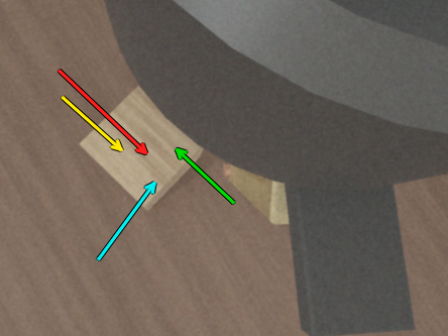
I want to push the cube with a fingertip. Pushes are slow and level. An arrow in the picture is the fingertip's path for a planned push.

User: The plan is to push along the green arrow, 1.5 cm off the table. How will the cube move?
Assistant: It slides, and turns counterclockwise by about 35° (seen from above).
